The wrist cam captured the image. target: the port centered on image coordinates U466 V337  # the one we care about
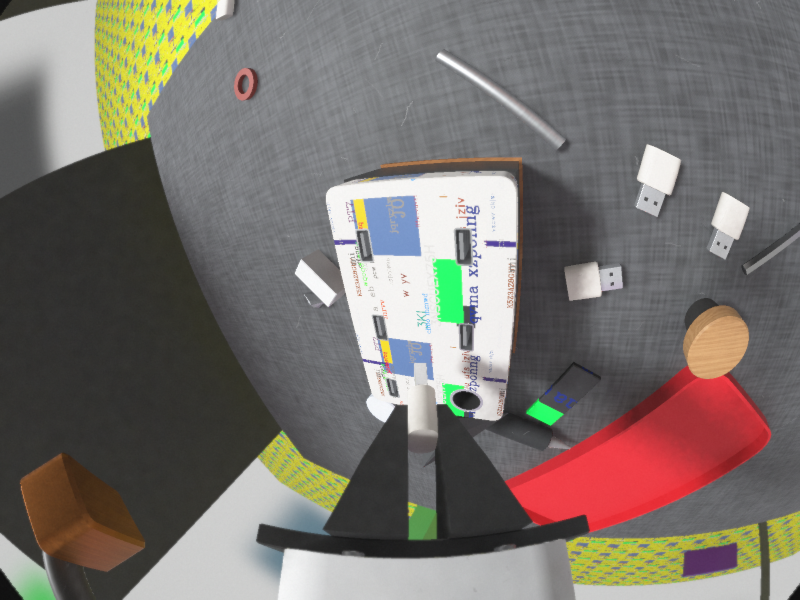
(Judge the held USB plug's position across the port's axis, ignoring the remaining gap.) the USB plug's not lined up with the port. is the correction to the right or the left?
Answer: to the right
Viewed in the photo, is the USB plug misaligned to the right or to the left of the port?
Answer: Left
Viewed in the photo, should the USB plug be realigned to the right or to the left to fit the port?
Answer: Right
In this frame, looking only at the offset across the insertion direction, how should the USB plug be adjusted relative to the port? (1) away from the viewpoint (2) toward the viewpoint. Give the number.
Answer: 2
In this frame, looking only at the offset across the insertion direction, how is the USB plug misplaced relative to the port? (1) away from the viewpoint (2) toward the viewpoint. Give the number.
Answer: 1
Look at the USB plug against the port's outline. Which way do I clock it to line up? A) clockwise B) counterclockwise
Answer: B
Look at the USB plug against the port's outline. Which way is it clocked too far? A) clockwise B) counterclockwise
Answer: A
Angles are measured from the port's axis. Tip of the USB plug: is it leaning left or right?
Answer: Left.
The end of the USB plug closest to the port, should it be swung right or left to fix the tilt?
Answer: It should be swung right.
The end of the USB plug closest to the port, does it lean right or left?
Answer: It leans left.
